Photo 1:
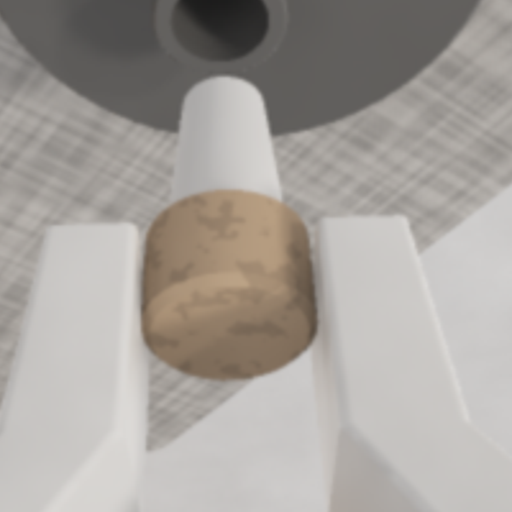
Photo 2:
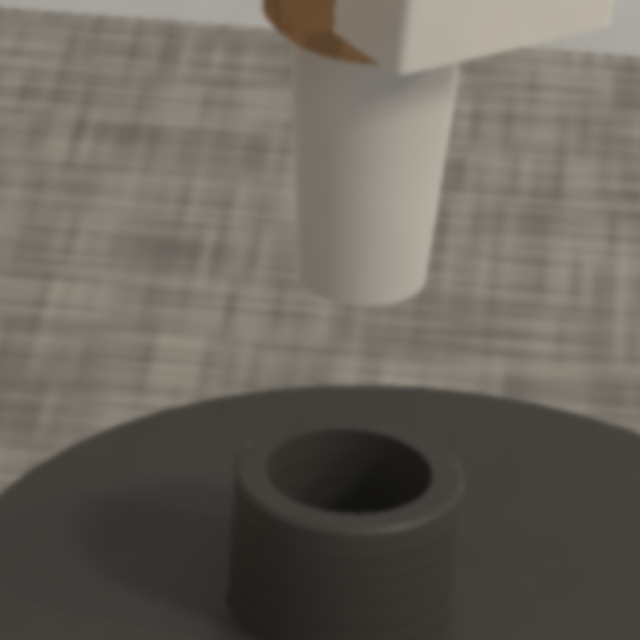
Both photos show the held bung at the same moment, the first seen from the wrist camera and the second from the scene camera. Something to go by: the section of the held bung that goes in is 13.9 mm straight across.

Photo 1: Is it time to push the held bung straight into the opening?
Yes. It's lined up and straight, so guide it straight in.
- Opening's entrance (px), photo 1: (220, 22)
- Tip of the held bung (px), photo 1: (223, 108)
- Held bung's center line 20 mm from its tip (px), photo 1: (226, 215)
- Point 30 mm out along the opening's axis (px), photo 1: (223, 159)
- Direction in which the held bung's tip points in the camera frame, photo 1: [-0.02, -0.72, 0.69]
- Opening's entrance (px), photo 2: (349, 470)
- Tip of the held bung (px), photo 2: (361, 275)
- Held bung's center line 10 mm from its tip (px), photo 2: (368, 171)
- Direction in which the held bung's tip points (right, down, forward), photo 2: [-0.03, 0.85, 0.53]
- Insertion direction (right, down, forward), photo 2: [-0.03, 0.85, 0.53]
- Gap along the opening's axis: 19.7 mm
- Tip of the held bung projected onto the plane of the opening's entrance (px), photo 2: (348, 472)
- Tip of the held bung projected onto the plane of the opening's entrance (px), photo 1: (220, 23)
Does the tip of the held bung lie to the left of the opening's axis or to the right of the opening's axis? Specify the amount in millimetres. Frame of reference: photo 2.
0.1 mm left
